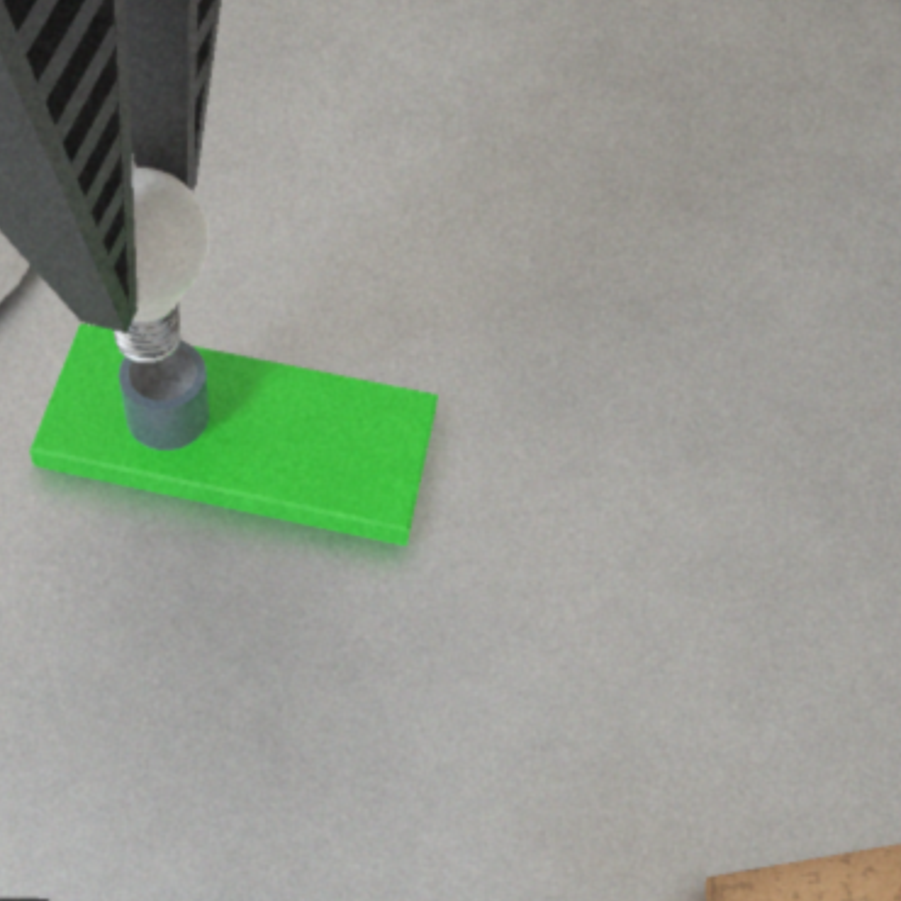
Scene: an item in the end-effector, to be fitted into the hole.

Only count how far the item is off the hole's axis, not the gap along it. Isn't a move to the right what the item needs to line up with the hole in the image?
Yes
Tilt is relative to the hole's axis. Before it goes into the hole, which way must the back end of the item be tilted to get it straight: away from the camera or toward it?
The back end must be tilted 2.9° toward the camera.
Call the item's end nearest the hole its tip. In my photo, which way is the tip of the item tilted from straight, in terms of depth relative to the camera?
Toward the camera
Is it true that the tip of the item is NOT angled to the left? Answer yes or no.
no
